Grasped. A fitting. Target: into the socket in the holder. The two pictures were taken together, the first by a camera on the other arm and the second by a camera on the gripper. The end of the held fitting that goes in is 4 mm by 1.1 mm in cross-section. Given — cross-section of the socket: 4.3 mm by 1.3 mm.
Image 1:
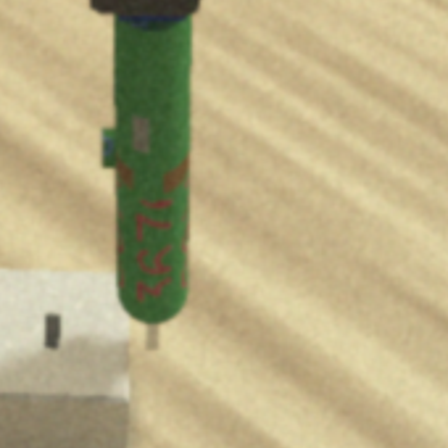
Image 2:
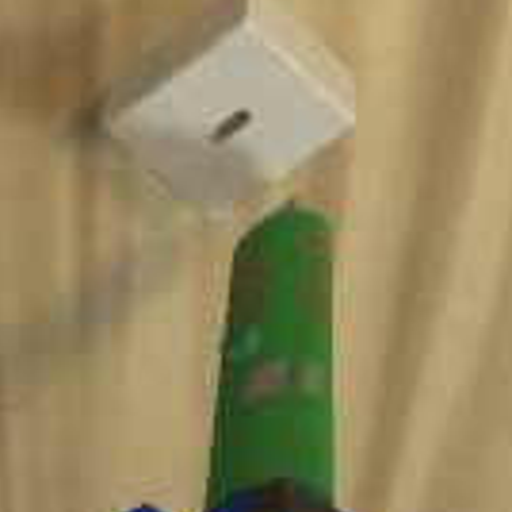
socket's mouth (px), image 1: (52, 330)
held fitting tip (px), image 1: (152, 335)
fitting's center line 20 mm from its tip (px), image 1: (152, 148)
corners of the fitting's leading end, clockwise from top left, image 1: (146, 319), (158, 319), (158, 351), (146, 351)
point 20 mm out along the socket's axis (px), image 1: (57, 148)
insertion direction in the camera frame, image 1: [0.00, 0.74, 0.67]
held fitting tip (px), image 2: (283, 210)
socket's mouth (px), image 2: (228, 128)
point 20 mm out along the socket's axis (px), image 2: (213, 288)
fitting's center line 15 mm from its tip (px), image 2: (277, 324)
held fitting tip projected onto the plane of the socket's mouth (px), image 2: (283, 201)
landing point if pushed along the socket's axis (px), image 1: (151, 346)

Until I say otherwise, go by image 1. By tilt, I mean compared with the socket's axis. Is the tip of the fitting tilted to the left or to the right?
The tip is tilted to the right.

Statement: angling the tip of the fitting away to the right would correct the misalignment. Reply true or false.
false

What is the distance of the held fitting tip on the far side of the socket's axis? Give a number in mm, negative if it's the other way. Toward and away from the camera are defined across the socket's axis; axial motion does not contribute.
-1.4

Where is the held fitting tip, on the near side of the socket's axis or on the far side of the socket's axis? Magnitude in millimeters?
1.4 mm to the near side

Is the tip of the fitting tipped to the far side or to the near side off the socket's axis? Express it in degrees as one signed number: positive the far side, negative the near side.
-1
